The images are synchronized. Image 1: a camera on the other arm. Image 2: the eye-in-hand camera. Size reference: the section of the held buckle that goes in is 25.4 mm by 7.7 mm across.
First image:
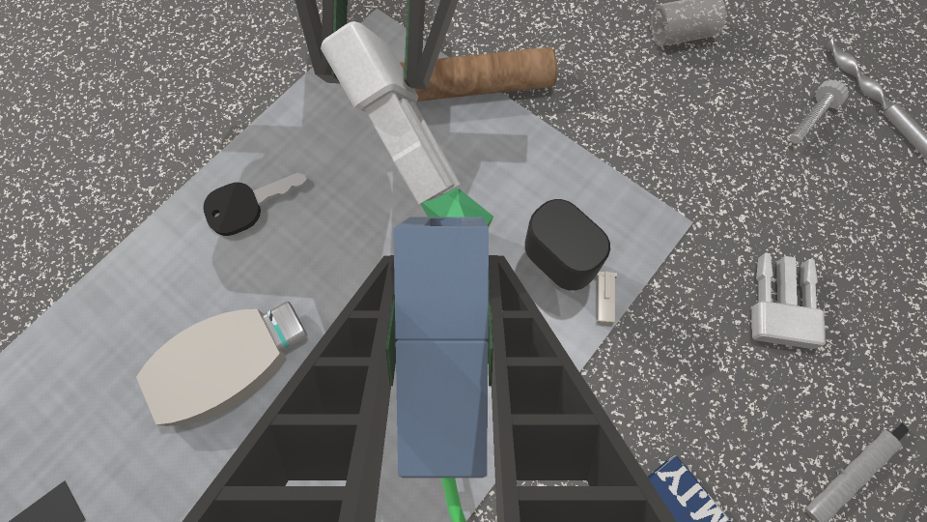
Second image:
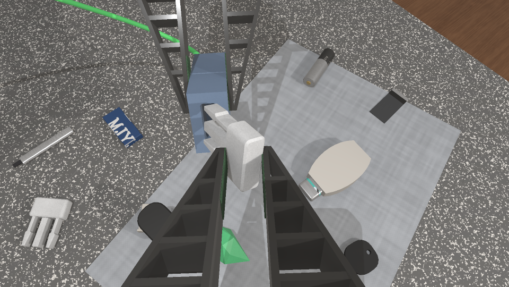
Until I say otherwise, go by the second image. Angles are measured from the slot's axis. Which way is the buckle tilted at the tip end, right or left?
Left
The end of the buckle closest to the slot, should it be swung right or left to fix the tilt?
It should be swung right.
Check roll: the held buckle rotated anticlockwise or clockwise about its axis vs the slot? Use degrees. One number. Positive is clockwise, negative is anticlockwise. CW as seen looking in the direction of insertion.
8
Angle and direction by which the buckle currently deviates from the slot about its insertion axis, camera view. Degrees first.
8° clockwise
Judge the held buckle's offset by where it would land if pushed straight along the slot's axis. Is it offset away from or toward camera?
Toward
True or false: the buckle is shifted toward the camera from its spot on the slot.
True
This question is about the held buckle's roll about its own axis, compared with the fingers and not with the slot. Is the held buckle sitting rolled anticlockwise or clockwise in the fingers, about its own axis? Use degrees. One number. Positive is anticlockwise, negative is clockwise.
-9
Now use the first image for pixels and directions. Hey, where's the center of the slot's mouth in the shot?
(444, 221)
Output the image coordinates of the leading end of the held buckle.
(441, 193)
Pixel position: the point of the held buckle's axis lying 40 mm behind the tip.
(358, 47)
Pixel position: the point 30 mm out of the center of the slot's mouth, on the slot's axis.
(443, 101)
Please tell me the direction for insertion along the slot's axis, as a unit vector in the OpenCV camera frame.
[0.00, 0.99, 0.15]
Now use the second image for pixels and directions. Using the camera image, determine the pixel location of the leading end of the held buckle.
(210, 123)
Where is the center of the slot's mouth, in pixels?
(210, 124)
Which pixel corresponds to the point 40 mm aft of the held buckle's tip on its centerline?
(252, 165)
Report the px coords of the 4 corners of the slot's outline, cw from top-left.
(199, 103), (215, 102), (220, 142), (205, 144)
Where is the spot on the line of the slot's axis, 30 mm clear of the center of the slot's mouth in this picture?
(208, 157)
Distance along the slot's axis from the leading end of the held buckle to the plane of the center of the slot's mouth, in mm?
7.2 mm
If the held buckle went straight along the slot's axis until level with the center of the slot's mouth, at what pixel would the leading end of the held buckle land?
(210, 116)
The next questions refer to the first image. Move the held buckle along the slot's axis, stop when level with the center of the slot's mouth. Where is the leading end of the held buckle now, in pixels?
(441, 223)
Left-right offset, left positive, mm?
0.8 mm
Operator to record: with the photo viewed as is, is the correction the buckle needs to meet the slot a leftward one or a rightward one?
Rightward
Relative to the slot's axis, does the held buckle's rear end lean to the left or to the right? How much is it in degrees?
Left, 29°
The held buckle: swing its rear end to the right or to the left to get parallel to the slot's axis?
Right
